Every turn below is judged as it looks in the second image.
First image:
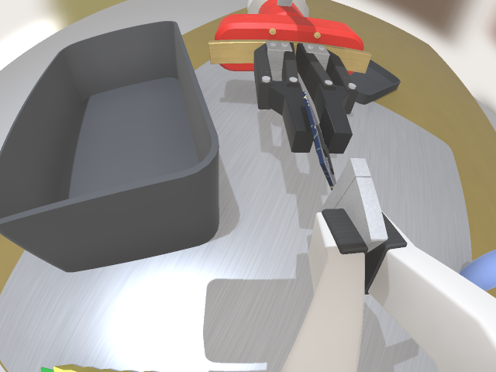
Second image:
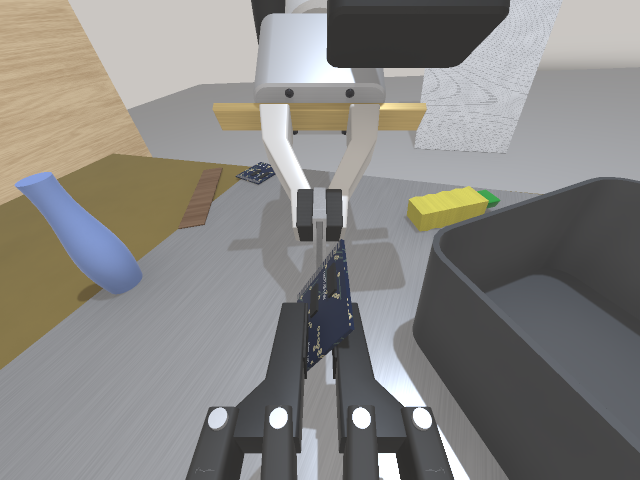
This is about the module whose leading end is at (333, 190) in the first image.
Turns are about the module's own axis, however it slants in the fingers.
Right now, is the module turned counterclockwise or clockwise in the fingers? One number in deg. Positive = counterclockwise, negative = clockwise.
-29.1
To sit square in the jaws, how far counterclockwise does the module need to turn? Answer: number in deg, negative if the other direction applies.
29.1
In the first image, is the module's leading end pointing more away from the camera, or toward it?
Toward
